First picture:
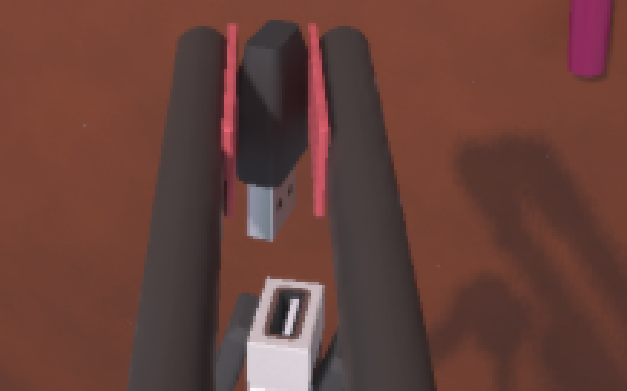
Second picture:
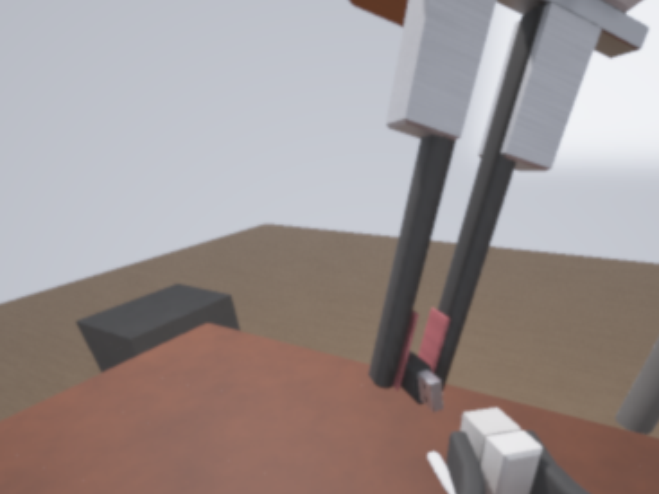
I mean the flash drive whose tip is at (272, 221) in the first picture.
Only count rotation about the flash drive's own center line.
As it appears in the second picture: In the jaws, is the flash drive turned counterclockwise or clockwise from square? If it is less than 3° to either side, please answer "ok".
counterclockwise
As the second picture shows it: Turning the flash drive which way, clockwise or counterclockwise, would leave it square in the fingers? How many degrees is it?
clockwise, 22°
